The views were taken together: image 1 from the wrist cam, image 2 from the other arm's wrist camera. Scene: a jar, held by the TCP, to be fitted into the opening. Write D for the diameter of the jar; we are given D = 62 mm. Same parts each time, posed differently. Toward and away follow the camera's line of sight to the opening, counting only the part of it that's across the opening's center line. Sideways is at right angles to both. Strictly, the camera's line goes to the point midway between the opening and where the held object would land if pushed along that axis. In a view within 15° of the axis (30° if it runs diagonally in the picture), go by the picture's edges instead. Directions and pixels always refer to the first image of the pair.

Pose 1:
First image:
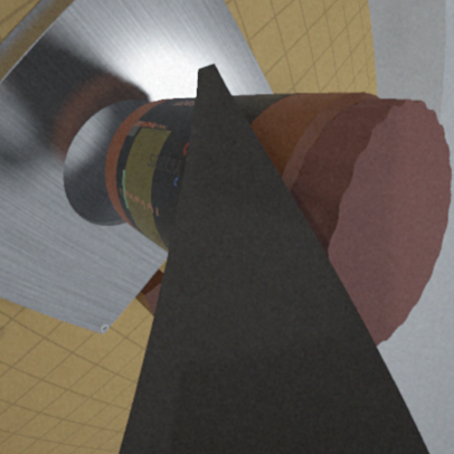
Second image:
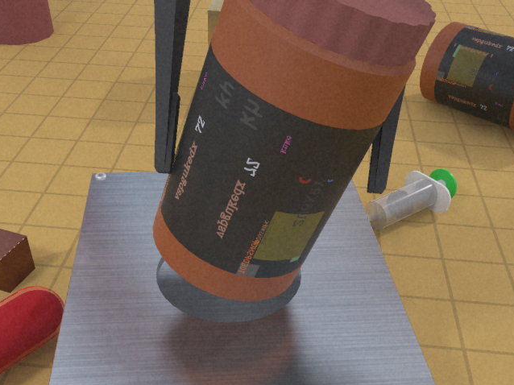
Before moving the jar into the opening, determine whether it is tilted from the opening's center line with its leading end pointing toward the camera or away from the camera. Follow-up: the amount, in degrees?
Away, 17.4°

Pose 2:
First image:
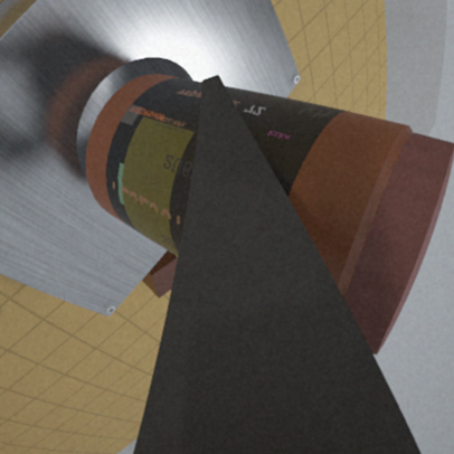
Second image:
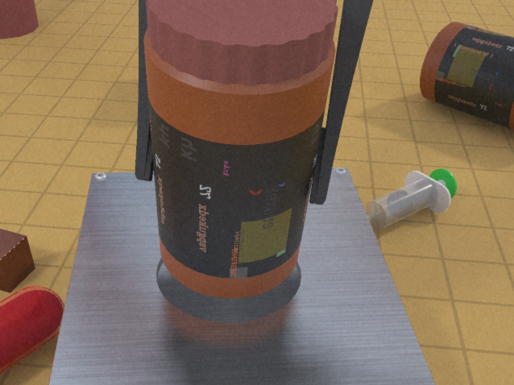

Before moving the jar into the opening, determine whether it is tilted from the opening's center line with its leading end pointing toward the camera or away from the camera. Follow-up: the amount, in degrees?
Toward, 0.6°

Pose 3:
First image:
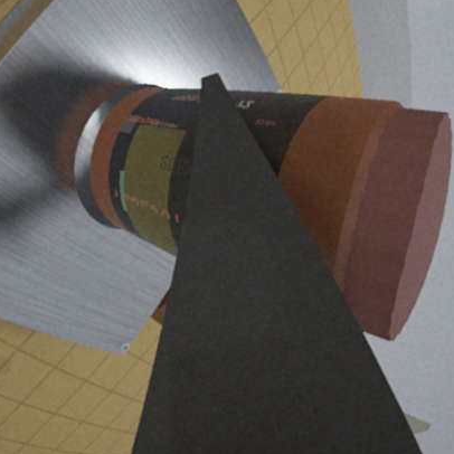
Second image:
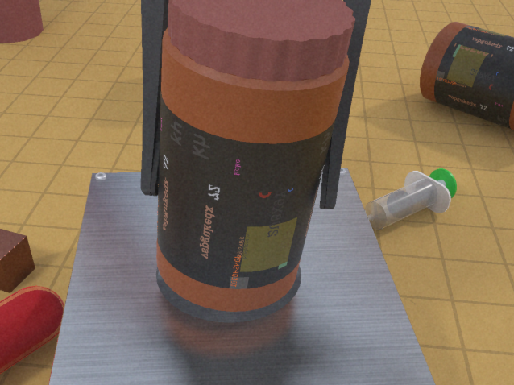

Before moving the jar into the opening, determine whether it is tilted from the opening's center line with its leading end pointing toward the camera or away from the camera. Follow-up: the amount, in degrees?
Away, 4.4°
